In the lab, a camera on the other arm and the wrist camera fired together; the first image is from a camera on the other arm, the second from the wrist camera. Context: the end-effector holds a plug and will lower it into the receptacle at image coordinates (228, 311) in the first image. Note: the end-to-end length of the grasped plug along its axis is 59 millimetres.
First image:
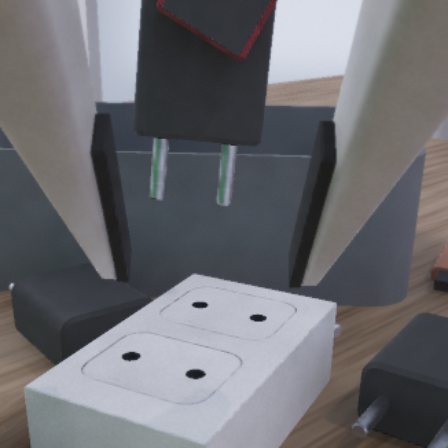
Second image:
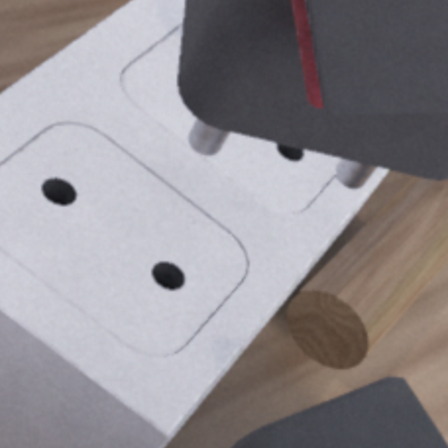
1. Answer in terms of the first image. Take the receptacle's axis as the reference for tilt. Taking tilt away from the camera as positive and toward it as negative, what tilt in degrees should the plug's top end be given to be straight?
-10°
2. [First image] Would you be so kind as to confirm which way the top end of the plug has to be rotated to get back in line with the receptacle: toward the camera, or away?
Toward
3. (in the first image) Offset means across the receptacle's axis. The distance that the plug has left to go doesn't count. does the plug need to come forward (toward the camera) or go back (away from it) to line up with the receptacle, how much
forward, 7.0 mm
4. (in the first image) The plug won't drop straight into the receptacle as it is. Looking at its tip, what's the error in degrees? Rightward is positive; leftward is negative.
-5°
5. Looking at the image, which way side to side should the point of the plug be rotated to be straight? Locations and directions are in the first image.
Right
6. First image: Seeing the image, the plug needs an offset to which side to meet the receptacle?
The right
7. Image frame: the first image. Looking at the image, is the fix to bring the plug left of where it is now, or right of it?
The fix is to bring it right.
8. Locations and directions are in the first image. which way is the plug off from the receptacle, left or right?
left
